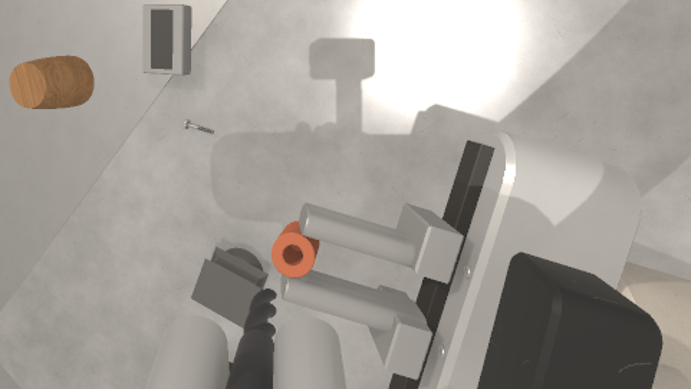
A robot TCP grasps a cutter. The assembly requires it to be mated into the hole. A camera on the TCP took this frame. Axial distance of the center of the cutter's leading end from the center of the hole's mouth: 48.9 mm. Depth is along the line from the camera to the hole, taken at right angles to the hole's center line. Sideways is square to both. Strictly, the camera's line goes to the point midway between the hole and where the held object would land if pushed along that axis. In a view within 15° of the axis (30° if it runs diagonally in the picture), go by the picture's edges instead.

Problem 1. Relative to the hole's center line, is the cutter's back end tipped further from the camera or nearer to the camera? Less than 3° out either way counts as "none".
Nearer
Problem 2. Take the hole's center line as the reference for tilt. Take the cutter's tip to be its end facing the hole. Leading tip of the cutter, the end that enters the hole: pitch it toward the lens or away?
Toward the lens
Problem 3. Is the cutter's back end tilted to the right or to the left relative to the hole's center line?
Right
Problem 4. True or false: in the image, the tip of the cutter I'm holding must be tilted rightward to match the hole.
True
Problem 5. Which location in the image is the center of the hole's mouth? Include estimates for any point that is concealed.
(292, 255)
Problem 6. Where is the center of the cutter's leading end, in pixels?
(265, 296)
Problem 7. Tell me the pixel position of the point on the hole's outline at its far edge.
(288, 264)
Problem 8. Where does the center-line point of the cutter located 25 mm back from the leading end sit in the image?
(261, 318)
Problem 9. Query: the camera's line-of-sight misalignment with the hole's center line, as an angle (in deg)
18
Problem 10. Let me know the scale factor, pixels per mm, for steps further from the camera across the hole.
2.4
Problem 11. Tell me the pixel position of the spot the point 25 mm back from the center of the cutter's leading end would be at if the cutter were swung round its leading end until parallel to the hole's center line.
(244, 334)
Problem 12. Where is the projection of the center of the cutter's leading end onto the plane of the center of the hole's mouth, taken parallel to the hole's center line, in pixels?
(288, 252)
